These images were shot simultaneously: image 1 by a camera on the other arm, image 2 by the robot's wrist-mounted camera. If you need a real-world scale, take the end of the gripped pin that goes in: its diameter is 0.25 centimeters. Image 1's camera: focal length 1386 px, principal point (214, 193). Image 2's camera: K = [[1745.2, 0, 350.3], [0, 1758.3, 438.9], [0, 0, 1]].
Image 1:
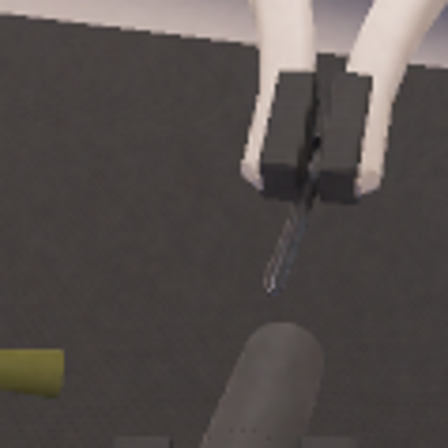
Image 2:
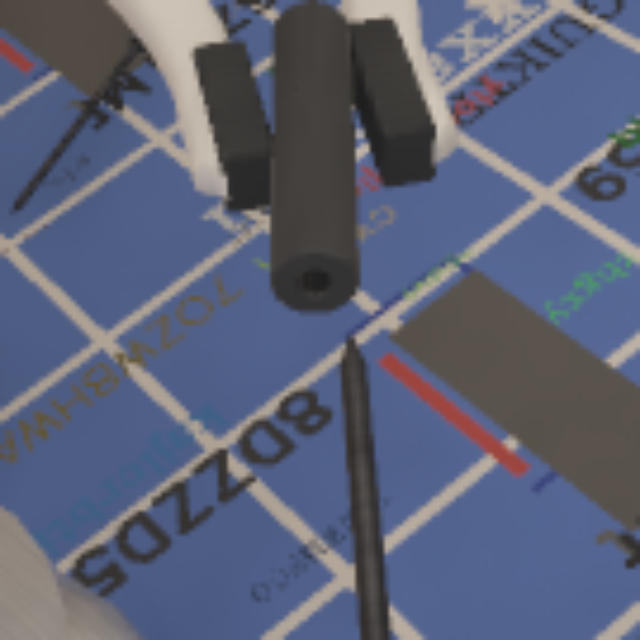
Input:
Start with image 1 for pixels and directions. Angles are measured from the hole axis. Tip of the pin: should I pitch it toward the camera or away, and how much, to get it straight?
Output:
Away, 3°
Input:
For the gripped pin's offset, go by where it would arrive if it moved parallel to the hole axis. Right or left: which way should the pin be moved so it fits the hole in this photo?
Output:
right
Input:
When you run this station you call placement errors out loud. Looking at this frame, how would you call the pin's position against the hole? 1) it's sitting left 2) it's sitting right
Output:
1
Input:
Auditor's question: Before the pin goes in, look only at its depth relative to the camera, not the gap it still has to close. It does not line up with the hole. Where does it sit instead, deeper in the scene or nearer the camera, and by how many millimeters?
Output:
Nearer the camera, 1.7 mm
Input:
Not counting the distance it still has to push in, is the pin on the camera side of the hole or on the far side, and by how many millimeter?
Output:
On the camera side, 1.7 mm.
